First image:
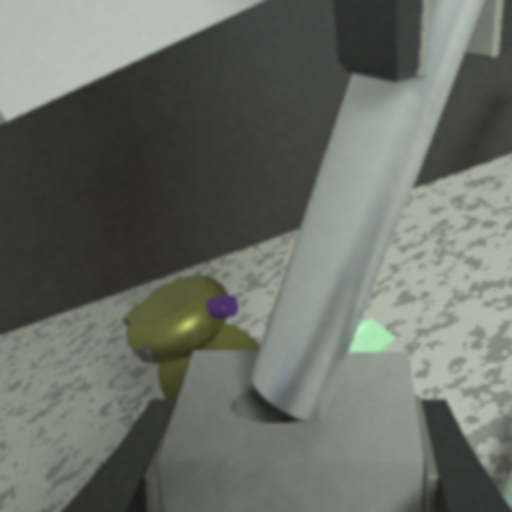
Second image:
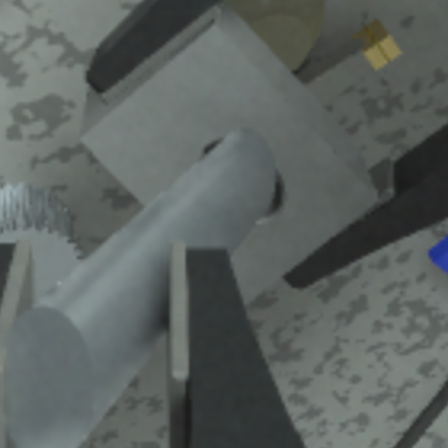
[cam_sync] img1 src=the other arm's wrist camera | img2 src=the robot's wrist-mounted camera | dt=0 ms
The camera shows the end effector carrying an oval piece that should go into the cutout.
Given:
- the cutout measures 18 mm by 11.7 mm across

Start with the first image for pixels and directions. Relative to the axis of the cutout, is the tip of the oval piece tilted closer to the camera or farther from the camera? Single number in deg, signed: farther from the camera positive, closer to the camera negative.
-4
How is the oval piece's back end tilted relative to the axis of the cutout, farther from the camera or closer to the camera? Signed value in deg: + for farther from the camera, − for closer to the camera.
4
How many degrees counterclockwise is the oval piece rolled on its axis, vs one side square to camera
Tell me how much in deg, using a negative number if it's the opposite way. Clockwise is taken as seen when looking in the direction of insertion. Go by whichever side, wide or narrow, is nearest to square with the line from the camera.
-36
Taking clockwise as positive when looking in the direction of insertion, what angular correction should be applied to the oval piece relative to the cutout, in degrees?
-43°
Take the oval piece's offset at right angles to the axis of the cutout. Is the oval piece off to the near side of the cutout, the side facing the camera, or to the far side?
near
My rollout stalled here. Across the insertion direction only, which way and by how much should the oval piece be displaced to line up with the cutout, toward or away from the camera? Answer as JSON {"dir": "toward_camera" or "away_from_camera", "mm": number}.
{"dir": "away_from_camera", "mm": 2}
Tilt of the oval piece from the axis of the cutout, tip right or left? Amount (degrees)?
left, 19°
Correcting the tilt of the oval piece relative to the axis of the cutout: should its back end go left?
yes
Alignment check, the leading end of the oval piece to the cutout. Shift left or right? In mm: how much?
left, 2 mm
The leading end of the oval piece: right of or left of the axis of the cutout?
right
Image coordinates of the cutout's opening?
(279, 401)
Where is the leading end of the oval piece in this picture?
(287, 392)
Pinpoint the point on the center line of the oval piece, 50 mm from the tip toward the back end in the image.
(378, 141)
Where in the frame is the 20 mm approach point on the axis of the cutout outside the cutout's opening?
(275, 310)
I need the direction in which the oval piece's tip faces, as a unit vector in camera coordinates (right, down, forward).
[-0.32, 0.90, 0.29]
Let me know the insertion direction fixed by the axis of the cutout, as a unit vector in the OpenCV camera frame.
[0.00, 0.91, 0.41]
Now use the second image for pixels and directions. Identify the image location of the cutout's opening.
(242, 181)
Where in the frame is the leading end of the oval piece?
(245, 176)
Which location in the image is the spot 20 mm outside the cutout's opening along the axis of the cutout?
(249, 233)
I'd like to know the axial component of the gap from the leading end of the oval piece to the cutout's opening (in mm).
4 mm
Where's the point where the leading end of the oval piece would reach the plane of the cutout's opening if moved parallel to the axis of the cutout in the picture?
(244, 167)
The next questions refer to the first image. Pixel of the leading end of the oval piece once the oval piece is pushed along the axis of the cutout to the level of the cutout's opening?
(288, 408)
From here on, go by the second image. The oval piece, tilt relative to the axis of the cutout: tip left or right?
right
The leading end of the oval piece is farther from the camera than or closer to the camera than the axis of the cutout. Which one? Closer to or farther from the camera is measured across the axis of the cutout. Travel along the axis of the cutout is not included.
closer
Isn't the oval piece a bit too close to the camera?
Yes
